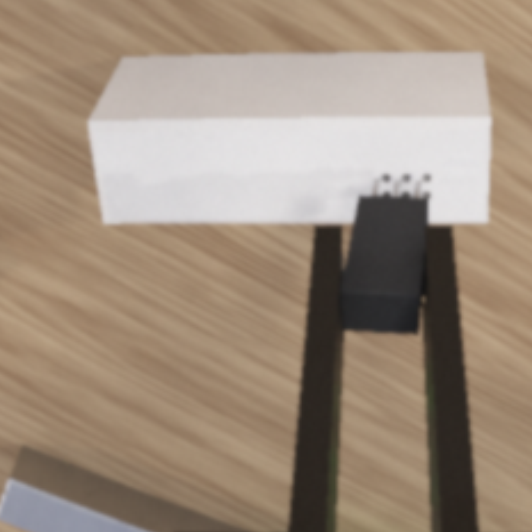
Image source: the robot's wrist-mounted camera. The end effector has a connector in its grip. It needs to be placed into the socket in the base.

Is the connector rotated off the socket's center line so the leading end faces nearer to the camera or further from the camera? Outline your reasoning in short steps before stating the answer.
Leading end at (397, 190)
30 mm back along its center line: (381, 306)
If it were straight, that would be at (394, 292)
The difference has a component of 14.5 px further from the camera
At about 5.58 px/mm, that's 14.5 / 5.58 = 2.6 mm
Its tail end leans asin(2.6 / 30) = 5° that way, so its leading end points nearer to the camera
Answer: Nearer

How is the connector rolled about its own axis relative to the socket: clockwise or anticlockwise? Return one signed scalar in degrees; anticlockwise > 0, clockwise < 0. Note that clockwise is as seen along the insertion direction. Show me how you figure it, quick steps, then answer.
Across its leading end, its midline runs from (374, 189) to (421, 192)
Matched to the socket, that would run from (374, 190) to (421, 191)
So it's rolled about 1° clockwise
Answer: -1

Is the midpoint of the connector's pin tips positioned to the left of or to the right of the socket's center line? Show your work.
Leading end at (397, 190), socket at (406, 187)
Gap along the axis ≈ 6.5 mm
Pushed straight in, it lands at (398, 172)
Its miss has a component of 8.4 px to the left
Scale that way ≈ 5.79 px/mm
Offset = 8.4 / 5.79 = 1.5 mm
Answer: Left

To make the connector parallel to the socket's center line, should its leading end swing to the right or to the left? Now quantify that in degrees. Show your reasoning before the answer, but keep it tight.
Leading end at (397, 190)
30 mm back along its center line: (381, 306)
If it were straight, that would be at (394, 292)
The difference has a component of 12.8 px to the left
At about 6.81 px/mm, that's 12.8 / 6.81 = 1.9 mm
Its tail end leans asin(1.9 / 30) = 4° that way, so its leading end points to the right
Answer: Left, 4°

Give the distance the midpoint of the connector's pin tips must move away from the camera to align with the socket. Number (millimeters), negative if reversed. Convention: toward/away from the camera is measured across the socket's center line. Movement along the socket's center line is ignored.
3.0

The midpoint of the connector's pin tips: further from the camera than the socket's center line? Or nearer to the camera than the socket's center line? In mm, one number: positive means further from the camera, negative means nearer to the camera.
-3.0

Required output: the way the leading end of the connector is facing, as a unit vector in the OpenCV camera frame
[0.09, -0.63, 0.77]
